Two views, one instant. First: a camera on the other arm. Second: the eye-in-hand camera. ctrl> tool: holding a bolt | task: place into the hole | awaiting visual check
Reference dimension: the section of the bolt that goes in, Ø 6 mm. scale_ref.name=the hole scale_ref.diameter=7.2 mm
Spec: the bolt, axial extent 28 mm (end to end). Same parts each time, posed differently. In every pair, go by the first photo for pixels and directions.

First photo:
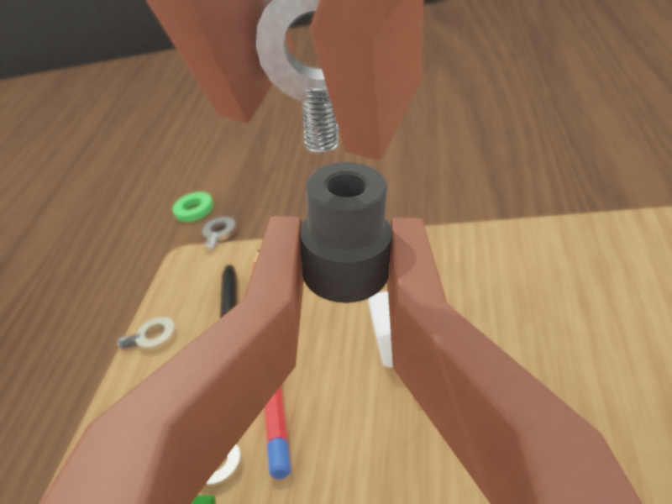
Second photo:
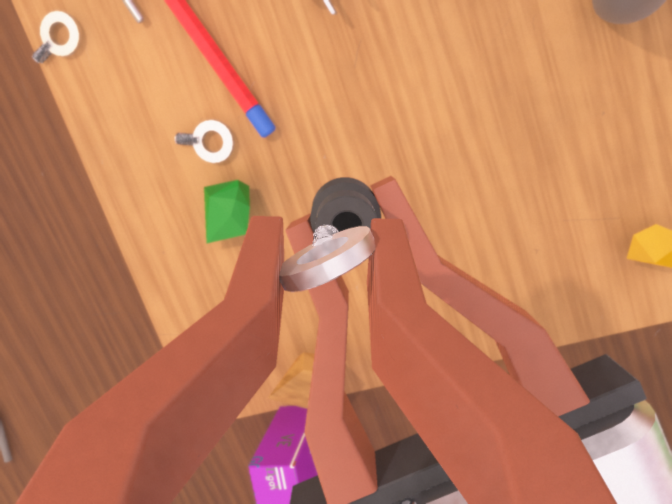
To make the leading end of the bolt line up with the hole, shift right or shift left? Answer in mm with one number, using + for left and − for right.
-4

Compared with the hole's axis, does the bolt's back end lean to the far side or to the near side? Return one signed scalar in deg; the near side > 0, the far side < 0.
0

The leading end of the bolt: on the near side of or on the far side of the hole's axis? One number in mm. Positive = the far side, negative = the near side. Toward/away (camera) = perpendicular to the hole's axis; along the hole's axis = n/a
1
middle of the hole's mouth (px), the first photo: (346,183)
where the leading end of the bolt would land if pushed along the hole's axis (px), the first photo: (322,179)

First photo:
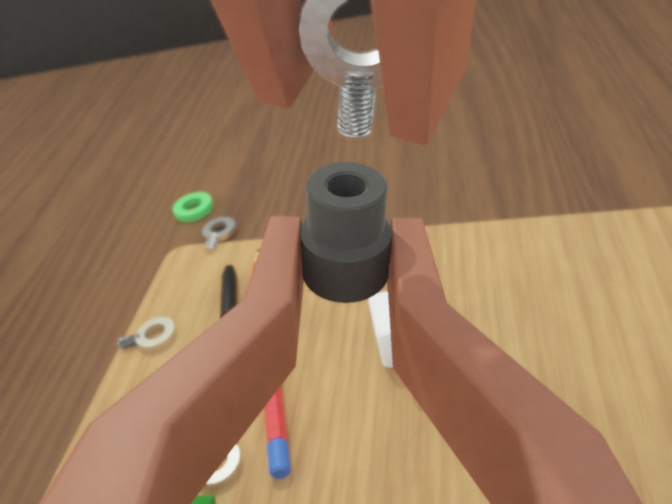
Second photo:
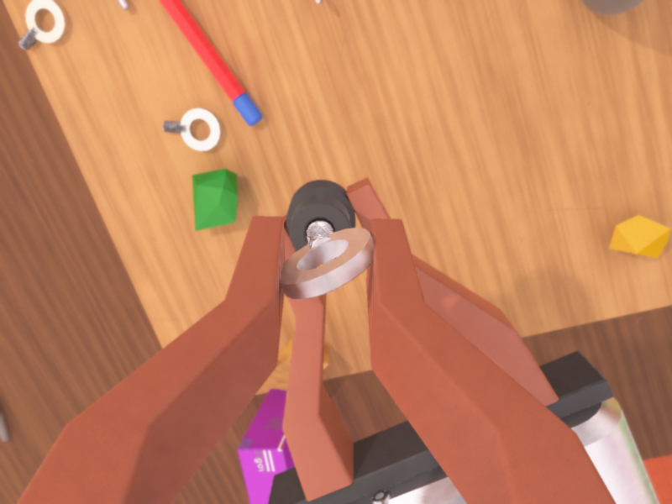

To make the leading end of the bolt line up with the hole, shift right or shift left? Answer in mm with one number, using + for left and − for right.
1

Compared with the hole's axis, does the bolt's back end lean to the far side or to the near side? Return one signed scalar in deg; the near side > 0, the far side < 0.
4

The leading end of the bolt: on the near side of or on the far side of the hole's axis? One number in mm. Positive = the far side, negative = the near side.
2
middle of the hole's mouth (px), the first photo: (346,183)
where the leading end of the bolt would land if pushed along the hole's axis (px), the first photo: (353,176)

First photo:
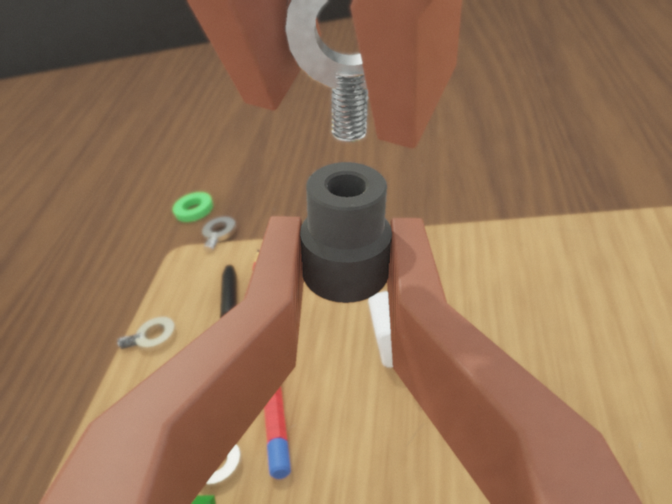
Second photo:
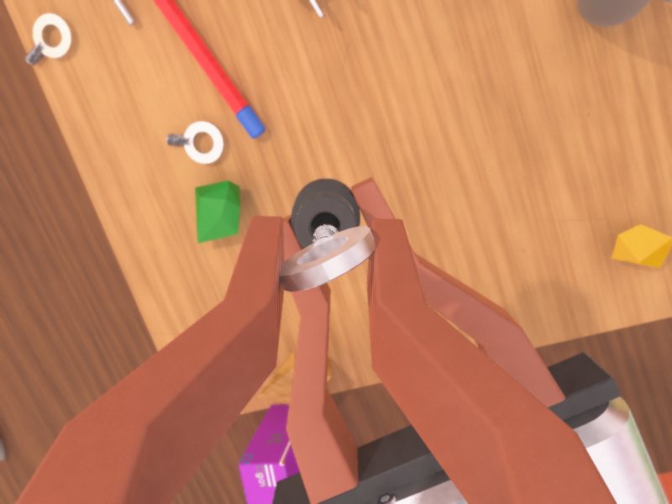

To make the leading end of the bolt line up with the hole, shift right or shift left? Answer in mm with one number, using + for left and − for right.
0

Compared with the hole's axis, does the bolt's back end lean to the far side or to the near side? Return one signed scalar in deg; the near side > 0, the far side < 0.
0

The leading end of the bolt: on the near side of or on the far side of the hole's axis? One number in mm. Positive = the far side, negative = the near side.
0
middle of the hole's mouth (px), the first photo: (346,183)
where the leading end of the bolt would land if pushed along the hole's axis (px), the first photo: (348,184)

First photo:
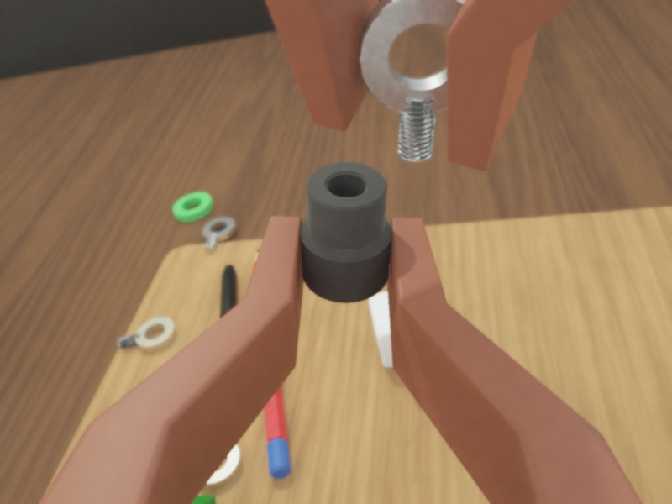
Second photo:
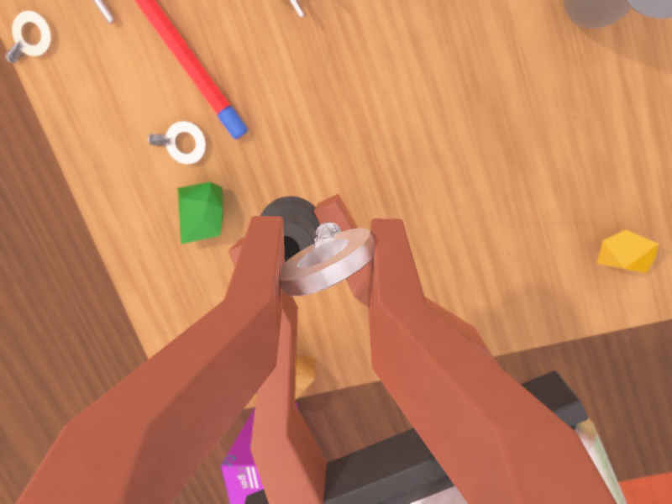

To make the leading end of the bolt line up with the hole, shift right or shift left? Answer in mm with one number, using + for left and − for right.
12

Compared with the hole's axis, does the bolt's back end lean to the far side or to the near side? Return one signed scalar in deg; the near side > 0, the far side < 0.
1

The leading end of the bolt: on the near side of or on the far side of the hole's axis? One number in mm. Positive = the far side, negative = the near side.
1
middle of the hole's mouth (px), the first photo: (346,183)
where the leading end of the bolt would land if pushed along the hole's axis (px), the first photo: (412,182)

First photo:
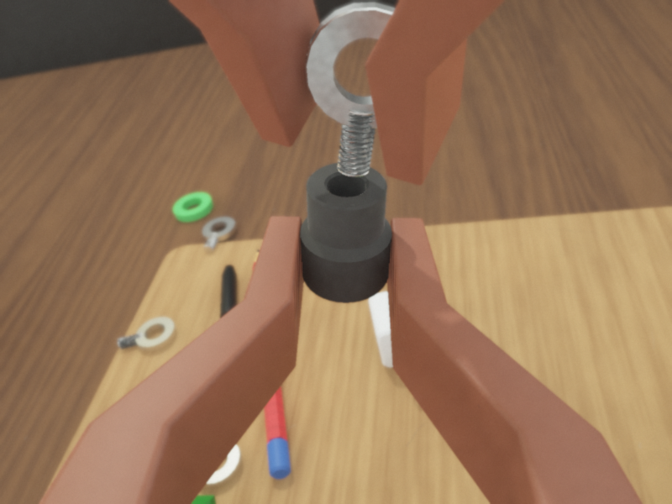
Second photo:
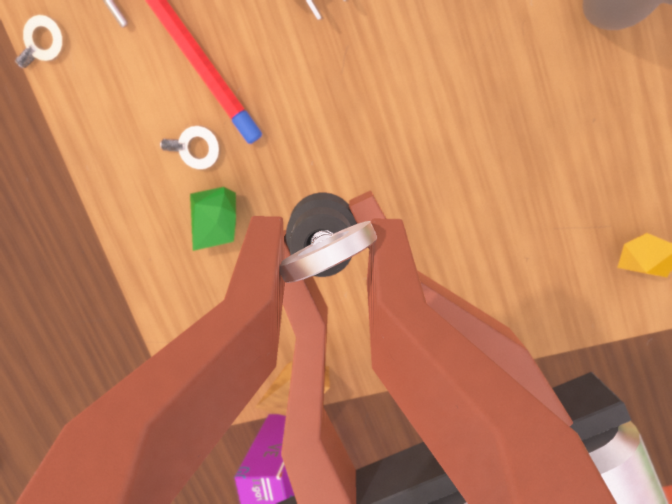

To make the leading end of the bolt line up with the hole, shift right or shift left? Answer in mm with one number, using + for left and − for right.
1

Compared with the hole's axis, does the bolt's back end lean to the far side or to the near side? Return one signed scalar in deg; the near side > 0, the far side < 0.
-7

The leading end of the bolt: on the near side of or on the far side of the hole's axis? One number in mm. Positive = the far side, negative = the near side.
1
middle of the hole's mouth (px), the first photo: (346,183)
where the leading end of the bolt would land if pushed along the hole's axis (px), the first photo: (352,180)
